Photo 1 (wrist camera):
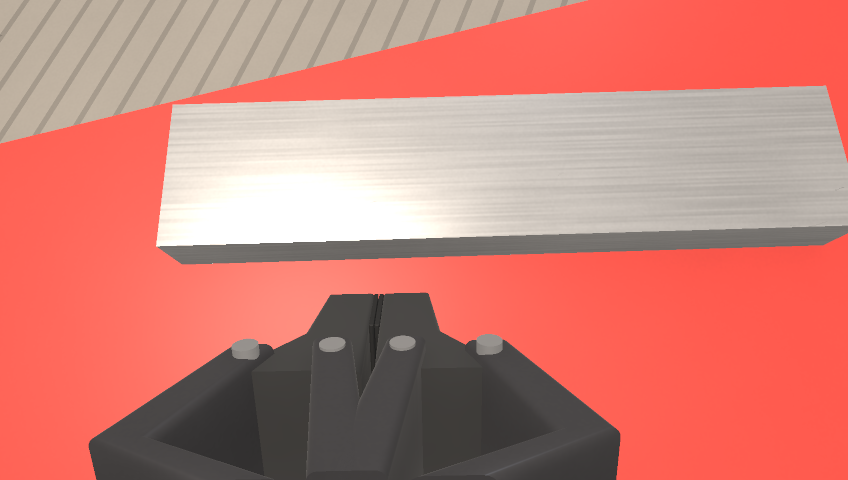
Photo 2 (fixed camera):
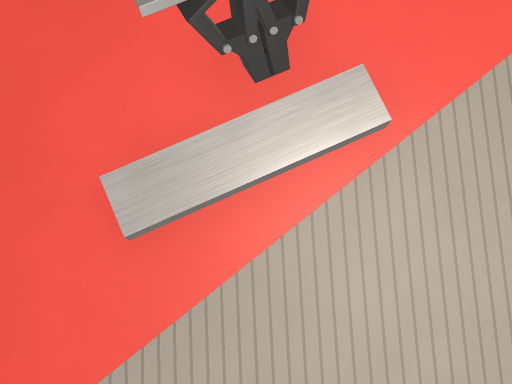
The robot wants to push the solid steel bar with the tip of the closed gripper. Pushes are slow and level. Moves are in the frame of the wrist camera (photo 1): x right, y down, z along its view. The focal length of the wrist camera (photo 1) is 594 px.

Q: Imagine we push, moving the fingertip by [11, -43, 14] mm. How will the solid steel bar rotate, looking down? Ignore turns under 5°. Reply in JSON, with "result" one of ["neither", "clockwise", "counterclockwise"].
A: {"result": "clockwise"}

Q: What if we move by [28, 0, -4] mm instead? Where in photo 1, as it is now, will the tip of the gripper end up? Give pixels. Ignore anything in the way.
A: [509, 342]
